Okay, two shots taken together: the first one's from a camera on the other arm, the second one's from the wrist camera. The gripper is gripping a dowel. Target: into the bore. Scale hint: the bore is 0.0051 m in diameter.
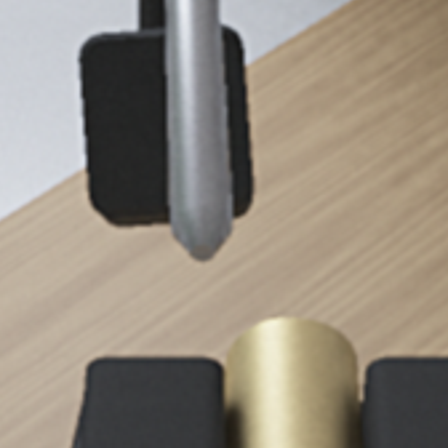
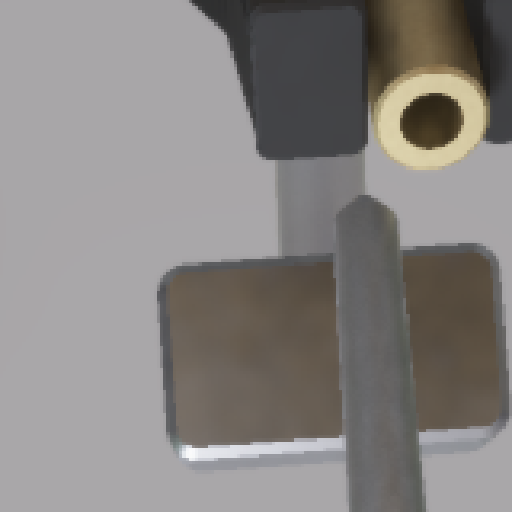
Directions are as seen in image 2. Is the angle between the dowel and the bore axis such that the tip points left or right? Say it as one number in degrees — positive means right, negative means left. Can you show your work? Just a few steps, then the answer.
Tip at (363, 205)
30 mm back along its center line: (384, 476)
If it were straight, that would be at (404, 469)
The difference has a component of 20.4 px left
At about 15.76 px/mm, that's 20.4 / 15.76 = 1.3 mm
Its rear end leans asin(1.3 / 30) = 2° that way, so its tip points right
Answer: +2
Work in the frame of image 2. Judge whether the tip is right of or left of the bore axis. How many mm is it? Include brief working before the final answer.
Tip at (363, 205), bore at (431, 121)
Gap along the axis ≈ 11.8 mm
Pushed straight in, it lands at (350, 121)
Its miss has a component of 79.5 px left
Scale that way ≈ 12.74 px/mm
Offset = 79.5 / 12.74 = 6.2 mm
Answer: 6.2 mm left
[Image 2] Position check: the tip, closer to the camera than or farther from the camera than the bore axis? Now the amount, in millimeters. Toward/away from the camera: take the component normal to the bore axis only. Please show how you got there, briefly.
Image 2: tip at (363, 205), bore at (431, 121)
Image 1: tip at (202, 253), bore at (291, 360)
Let g be the gap along the axis, d the offset away from image 2's camera, and s the offset to the right in image 2
s ≈ -6.2 mm
In image 2 it looks 4.7 mm out along the axis: 0.53 g + 0.85 d + 0.03 s = 4.7
In image 1 it looks 8.4 mm out along the axis: 0.73 g + 0.67 d - 0.14 s = 8.4
Solving: g = 11.8 mm, d = -1.6 mm
Answer: 1.6 mm closer
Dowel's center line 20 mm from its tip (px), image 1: (196, 91)
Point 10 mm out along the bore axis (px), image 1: (287, 264)
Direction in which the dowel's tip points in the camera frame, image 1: [0.04, 0.73, -0.68]
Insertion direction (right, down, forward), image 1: [0.00, 0.72, -0.69]
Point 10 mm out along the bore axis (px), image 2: (446, 191)
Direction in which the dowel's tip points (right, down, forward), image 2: [-0.01, -0.73, 0.68]
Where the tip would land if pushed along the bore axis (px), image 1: (200, 366)
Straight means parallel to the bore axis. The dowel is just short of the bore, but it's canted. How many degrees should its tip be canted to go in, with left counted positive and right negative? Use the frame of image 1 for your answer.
+2°
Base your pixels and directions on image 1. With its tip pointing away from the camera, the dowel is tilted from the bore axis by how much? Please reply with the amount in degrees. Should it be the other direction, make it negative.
+1
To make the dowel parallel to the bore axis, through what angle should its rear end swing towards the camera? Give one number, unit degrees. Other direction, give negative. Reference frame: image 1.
-1
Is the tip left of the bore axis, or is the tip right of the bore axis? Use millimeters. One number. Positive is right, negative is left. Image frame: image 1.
-6.4
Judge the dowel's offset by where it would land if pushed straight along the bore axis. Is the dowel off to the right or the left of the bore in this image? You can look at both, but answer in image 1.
The left
